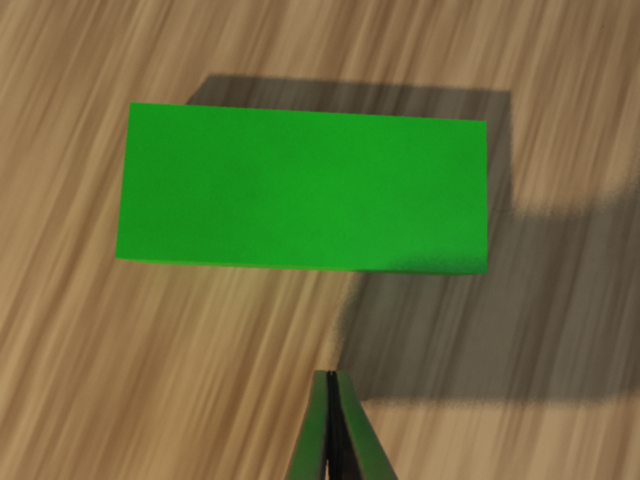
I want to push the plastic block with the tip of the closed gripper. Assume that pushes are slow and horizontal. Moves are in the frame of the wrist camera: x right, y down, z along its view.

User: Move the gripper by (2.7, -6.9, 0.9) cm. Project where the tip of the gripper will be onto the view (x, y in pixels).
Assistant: (402, 203)

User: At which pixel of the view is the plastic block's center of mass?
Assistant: (306, 197)

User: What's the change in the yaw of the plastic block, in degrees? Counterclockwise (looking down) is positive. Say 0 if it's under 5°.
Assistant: 30

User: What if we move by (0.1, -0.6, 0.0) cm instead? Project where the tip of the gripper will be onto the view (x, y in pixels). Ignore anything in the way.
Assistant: (332, 382)

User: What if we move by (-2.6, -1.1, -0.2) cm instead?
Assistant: (255, 368)
